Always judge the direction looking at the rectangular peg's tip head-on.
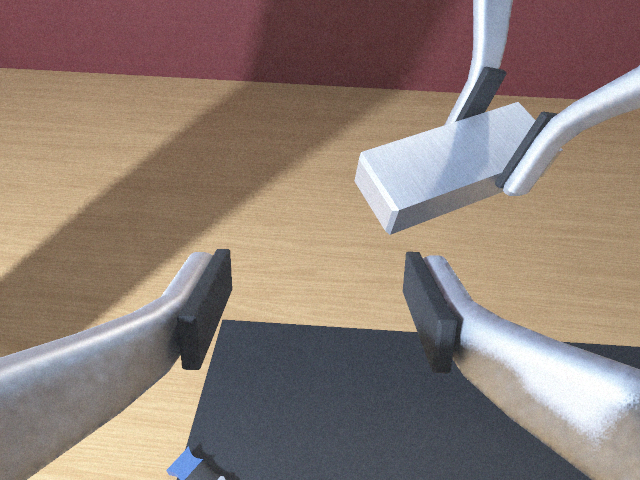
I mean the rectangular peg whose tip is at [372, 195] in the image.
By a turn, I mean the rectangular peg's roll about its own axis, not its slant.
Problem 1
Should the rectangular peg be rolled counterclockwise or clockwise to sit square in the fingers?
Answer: Counterclockwise

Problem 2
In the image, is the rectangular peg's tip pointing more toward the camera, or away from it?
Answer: Toward
